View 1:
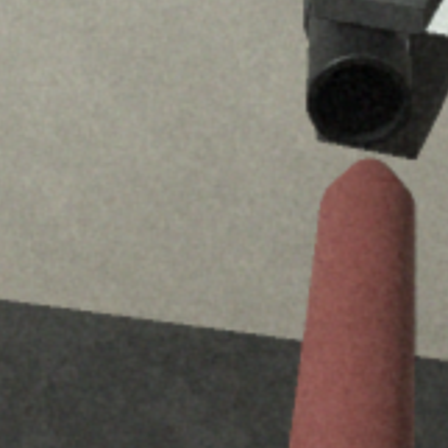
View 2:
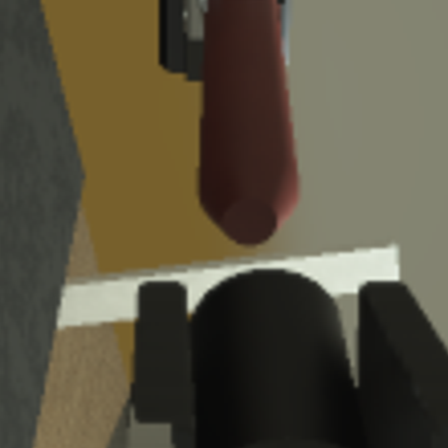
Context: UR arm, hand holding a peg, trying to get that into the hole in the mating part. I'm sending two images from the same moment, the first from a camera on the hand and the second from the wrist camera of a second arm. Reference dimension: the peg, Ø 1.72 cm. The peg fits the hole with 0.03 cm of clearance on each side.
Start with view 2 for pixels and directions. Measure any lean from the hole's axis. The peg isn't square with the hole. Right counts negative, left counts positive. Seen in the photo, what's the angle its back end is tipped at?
-2°

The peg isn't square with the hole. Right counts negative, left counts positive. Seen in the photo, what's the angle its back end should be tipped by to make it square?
2°

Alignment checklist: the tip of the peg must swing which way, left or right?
right

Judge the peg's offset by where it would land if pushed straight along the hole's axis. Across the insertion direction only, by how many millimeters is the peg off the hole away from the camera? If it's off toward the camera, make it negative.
-2 mm

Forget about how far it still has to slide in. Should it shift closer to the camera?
No

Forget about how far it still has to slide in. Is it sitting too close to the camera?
Yes

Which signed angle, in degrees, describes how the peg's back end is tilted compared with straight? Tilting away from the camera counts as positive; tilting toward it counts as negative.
+4°
